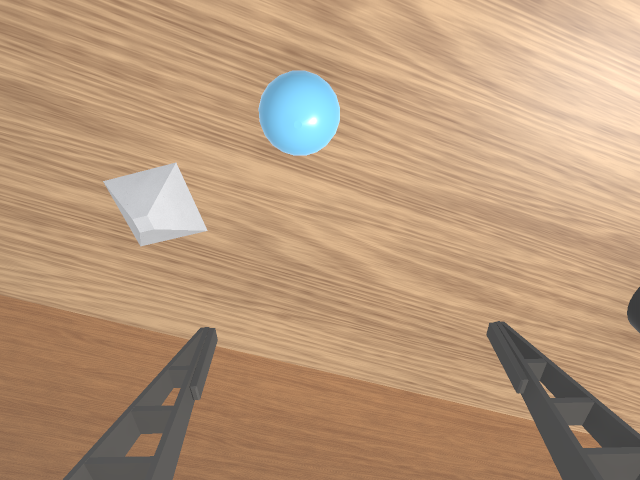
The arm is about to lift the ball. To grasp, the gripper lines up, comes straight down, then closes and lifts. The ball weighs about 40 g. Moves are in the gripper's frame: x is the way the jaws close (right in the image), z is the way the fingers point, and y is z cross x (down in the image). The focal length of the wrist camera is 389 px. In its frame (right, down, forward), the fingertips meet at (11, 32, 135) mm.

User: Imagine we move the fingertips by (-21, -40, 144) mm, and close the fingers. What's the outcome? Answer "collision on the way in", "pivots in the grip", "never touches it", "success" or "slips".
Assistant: success

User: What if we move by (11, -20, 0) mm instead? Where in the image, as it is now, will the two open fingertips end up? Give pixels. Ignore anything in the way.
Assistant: (240, 285) and (533, 279)

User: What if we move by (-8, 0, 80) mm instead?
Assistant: (235, 224) and (414, 220)

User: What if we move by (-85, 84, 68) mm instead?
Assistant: (124, 356) and (278, 353)

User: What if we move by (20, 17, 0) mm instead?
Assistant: (277, 366) and (531, 361)

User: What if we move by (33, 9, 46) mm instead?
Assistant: (312, 274) and (516, 270)

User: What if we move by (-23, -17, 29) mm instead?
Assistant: (166, 248) and (407, 243)

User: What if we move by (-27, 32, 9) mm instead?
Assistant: (167, 376) and (397, 372)

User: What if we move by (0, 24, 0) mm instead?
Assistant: (226, 378) and (474, 374)
